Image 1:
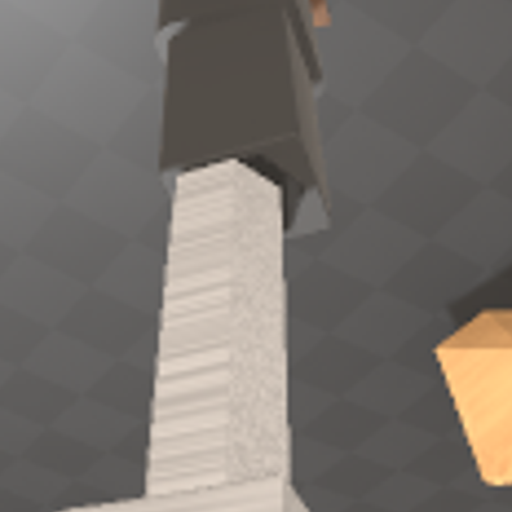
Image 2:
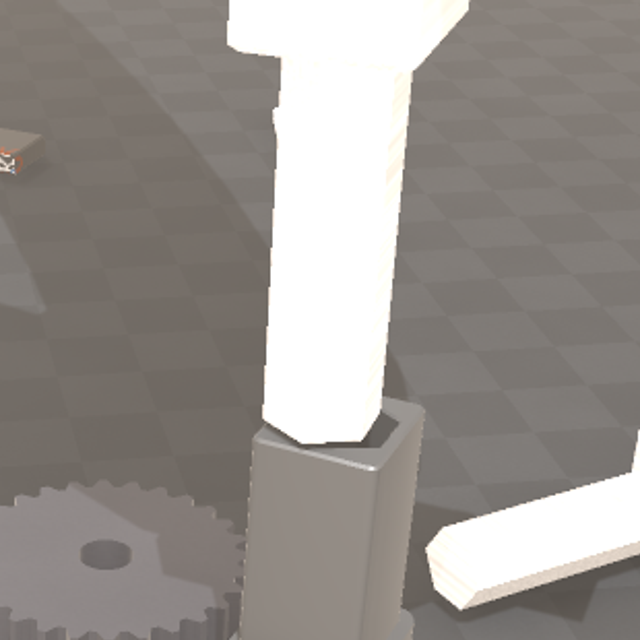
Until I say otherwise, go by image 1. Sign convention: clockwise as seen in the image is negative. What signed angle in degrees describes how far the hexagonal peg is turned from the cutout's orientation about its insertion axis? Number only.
3

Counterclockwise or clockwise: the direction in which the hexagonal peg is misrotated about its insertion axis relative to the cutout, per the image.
counterclockwise

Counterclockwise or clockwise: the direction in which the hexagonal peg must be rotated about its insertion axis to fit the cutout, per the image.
clockwise

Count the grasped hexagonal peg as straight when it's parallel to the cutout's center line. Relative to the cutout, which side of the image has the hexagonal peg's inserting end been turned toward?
Right

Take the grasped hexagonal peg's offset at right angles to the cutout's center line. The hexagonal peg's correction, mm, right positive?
2.8 mm

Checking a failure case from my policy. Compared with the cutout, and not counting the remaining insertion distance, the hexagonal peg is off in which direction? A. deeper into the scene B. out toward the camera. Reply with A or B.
B

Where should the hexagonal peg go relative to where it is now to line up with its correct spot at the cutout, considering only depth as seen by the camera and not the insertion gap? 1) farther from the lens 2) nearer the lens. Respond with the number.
1

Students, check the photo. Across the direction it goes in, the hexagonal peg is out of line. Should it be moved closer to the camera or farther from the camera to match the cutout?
Farther
